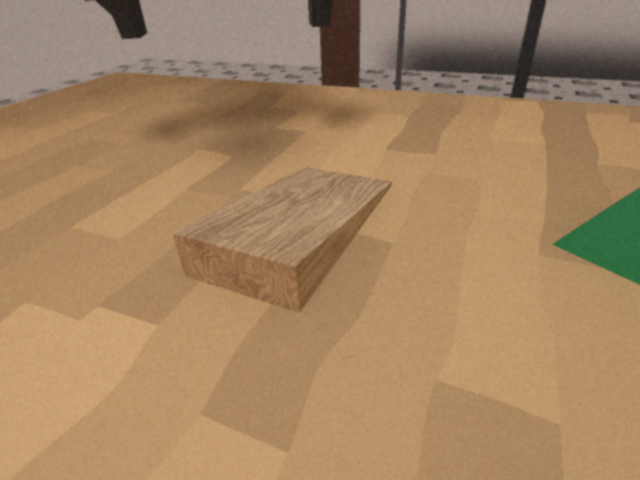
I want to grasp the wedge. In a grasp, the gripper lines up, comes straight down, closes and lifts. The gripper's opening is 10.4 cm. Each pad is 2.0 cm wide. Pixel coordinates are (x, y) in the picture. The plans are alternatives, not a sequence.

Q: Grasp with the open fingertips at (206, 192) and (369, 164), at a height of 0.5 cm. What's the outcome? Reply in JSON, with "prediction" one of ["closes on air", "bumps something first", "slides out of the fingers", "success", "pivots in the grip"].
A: {"prediction": "slides out of the fingers"}

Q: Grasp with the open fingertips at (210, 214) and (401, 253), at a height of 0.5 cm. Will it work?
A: Yes.

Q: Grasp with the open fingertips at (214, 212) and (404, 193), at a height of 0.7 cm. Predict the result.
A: It slips out of the fingers as they lift.

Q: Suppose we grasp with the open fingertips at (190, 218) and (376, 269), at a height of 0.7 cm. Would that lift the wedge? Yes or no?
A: Yes

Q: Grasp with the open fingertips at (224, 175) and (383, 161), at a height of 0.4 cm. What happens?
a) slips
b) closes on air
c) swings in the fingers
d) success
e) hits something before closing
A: a

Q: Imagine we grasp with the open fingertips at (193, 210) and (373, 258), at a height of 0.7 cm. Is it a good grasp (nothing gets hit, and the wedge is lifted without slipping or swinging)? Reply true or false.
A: true

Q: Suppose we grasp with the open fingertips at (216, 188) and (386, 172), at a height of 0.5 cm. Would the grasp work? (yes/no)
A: no

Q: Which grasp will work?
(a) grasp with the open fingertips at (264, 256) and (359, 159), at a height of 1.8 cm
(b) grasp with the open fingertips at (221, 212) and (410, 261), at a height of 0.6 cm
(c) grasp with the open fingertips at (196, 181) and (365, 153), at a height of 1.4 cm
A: (b)

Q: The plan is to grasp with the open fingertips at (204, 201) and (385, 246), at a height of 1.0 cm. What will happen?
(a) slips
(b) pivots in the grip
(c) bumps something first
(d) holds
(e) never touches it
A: d

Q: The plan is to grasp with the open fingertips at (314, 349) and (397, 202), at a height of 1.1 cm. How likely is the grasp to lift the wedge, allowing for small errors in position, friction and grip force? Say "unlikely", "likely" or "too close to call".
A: unlikely
